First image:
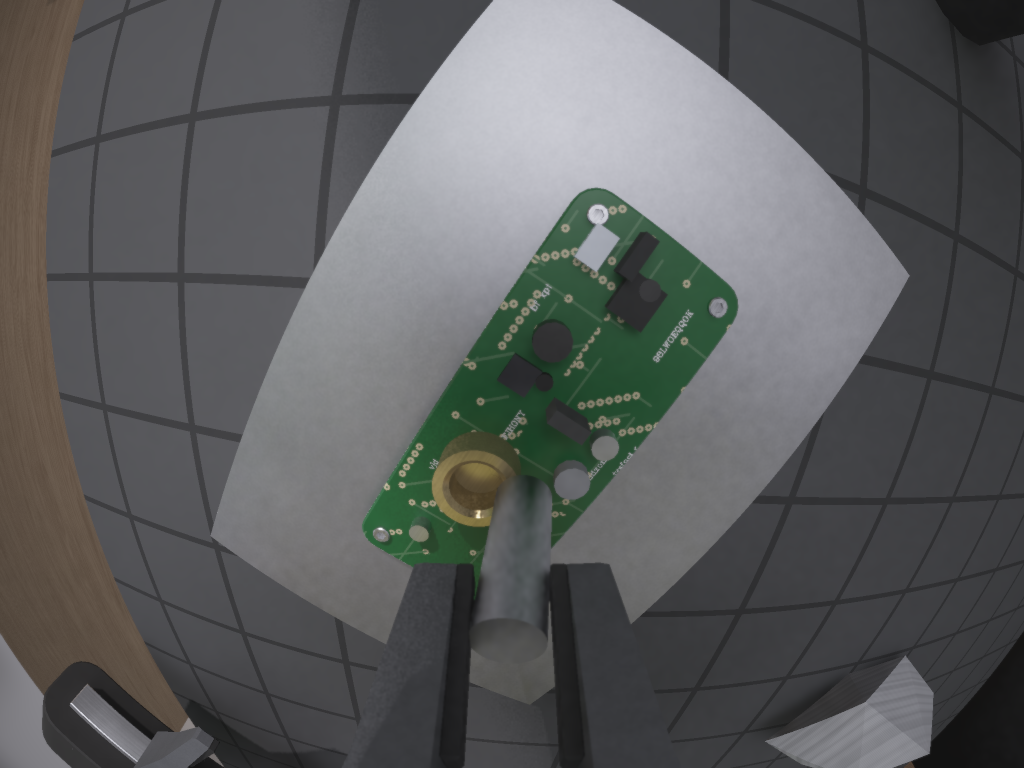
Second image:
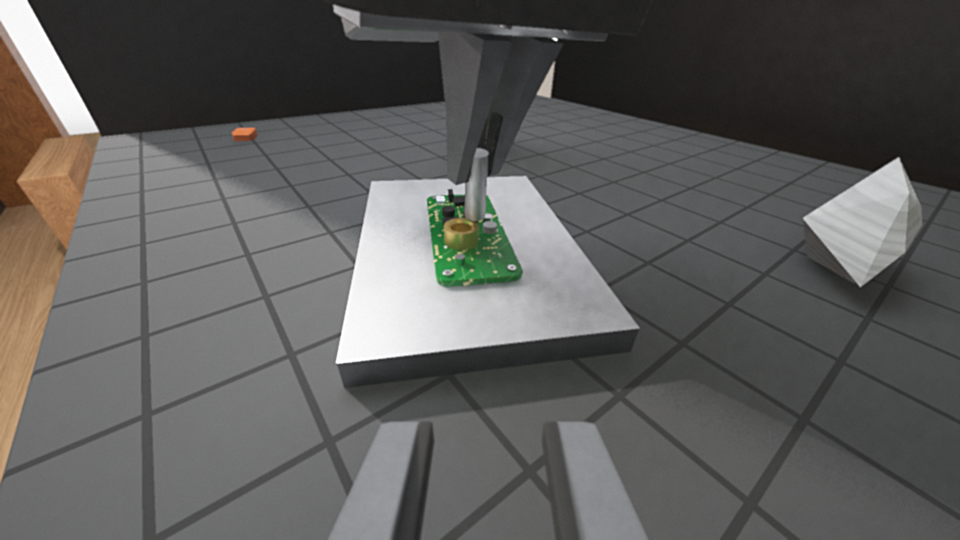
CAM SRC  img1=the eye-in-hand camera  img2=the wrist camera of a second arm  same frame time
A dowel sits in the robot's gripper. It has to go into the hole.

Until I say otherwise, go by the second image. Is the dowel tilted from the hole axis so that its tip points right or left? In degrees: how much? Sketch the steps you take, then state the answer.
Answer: Tip at x=474, y=215
30 mm back along its center line: x=476, y=161
If it were straight, that would be at x=475, y=159
The difference has a component of 0.8 px right
At about 2.08 px/mm, that's 0.8 / 2.08 = 0.4 mm
Its back end leans asin(0.4 / 30) = 1° that way, so its tip points left
Answer: left, 1°

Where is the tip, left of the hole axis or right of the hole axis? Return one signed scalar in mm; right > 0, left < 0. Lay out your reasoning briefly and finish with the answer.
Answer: Tip at x=474, y=215, hole at x=461, y=225
Gap along the axis ≈ 2.7 mm
Pushed straight in, it lands at x=474, y=220
Its miss has a component of 13.6 px right
Scale that way ≈ 1.9 px/mm
Offset = 13.6 / 1.9 = 7.2 mm
Answer: 7.2

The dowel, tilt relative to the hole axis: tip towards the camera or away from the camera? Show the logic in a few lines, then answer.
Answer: Tip at x=474, y=215
30 mm back along its center line: x=476, y=161
If it were straight, that would be at x=475, y=159
The difference has a component of 1.9 px towards the camera
At about 0.67 px/mm, that's 1.9 / 0.67 = 2.8 mm
Its back end leans asin(2.8 / 30) = 5° that way, so its tip points away from the camera
Answer: away

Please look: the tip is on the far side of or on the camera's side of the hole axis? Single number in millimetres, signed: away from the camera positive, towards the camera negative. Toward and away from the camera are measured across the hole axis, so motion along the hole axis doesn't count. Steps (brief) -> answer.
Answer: The second image: tip at x=474, y=215, hole at x=461, y=225
The first image: tip at x=523, y=498, hole at x=475, y=490
Let g be the gap along the axis, d the offset away from the second image's camera, and s the offset to the right in the second image
s ≈ 7.1 mm
In the second image it looks 5.4 mm out along the axis: 0.88 g + 0.47 d - 0.01 s = 5.4
In the first image it looks -0.3 mm out along the axis: 0.52 g - 0.74 d + 0.43 s = -0.3
Solving: g = 2.8 mm, d = 6.5 mm
Answer: 6.5
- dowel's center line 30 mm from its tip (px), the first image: x=510, y=618
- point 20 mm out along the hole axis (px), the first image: x=463, y=551
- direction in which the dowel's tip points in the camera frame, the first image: [0.09, -0.37, 0.92]
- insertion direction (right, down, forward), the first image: [0.03, -0.30, 0.95]
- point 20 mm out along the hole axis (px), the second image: x=460, y=189
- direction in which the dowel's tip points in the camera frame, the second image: [-0.05, 0.76, 0.65]
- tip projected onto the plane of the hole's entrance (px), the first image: x=523, y=491

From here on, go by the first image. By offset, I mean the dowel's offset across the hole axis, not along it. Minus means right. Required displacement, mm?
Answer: 9.6 mm

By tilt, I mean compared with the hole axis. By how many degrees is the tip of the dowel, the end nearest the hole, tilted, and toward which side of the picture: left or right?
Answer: 3° to the right

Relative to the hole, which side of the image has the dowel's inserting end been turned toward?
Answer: Right
